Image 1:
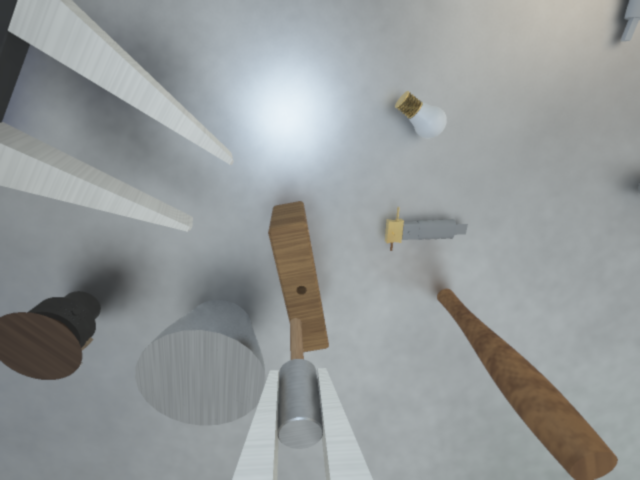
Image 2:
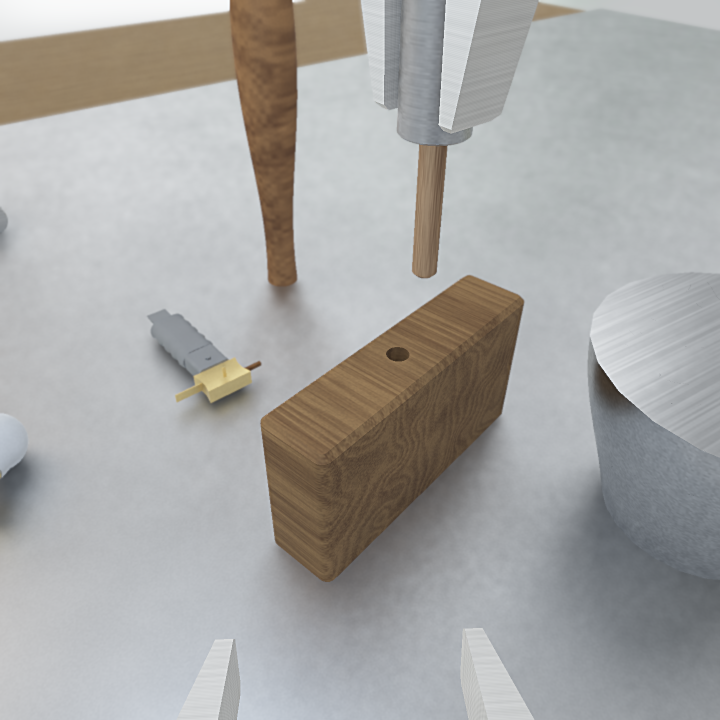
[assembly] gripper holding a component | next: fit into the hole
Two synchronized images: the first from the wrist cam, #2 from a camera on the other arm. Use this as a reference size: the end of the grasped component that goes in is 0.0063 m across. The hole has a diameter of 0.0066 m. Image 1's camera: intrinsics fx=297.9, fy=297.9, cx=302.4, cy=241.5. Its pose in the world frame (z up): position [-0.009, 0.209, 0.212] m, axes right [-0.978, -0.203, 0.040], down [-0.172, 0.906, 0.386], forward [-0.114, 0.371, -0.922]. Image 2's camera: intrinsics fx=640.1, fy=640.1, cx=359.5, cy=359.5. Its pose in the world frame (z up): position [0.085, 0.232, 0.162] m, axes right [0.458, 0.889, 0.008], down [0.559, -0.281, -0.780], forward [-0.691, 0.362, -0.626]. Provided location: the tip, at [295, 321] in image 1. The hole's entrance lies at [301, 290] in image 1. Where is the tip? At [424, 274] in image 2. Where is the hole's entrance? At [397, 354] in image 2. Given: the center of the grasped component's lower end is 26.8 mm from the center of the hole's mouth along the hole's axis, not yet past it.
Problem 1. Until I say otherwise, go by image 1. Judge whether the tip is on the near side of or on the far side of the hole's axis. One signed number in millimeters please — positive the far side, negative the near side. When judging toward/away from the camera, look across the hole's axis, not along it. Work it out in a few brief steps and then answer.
Image 1: tip at [295, 321], hole at [301, 290]
Image 2: tip at [424, 274], hole at [397, 354]
Let g be the gap along the axis, d the offset away from image 1's camera, and s the offset to the right in image 1
s ≈ -4.4 mm
In image 1 it looks 16.9 mm out along the axis: 0.53 g + 0.85 d + 0.02 s = 16.9
In image 2 it looks 20.6 mm out along the axis: 0.79 g + 0.44 d + 0.43 s = 20.6
Solving: g = 26.6 mm, d = 3.4 mm
Answer: 3.4
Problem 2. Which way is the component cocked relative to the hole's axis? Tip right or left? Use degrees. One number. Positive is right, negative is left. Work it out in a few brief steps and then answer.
Tip at [295, 321]
50 mm back along its center line: [299, 401]
If it were straight, that would be at [297, 401]
The difference has a component of 1.5 px right
At about 2.51 px/mm, that's 1.5 / 2.51 = 0.6 mm
Its rear end leans asin(0.6 / 50) = 1° that way, so its tip points left
Answer: -1
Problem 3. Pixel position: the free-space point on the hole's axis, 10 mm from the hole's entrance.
[302, 299]
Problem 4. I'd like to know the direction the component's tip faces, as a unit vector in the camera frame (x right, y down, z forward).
[-0.05, -0.39, 0.92]
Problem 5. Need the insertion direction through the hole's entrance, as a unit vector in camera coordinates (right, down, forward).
[-0.04, -0.39, 0.92]
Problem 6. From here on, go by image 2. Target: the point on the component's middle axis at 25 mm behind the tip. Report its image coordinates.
[430, 179]
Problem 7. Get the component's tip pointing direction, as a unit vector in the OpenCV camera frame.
[0.00, 0.79, 0.62]
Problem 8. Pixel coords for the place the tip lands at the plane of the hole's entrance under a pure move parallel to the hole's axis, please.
[417, 356]
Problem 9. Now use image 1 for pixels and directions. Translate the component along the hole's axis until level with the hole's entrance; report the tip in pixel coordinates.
[294, 295]
